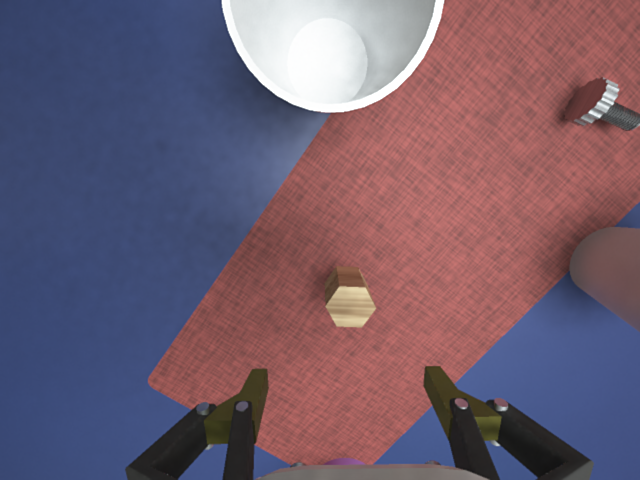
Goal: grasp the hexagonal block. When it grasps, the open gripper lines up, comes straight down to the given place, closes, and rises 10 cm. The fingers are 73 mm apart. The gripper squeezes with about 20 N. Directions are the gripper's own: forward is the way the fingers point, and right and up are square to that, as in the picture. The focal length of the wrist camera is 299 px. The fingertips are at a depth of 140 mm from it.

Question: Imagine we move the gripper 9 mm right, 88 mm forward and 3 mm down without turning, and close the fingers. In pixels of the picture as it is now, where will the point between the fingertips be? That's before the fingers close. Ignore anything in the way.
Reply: [348, 298]

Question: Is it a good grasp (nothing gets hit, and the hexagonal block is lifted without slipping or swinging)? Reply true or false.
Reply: true

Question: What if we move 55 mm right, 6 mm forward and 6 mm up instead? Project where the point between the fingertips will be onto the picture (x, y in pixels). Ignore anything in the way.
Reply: [458, 357]

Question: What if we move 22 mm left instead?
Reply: [298, 378]

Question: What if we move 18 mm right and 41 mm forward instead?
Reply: [371, 329]

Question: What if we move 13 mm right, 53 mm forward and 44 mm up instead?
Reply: [360, 253]

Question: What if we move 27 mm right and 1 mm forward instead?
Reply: [403, 374]

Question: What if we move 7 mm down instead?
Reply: [345, 390]

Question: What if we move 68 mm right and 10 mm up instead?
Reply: [495, 356]

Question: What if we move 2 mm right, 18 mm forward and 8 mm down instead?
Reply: [347, 366]
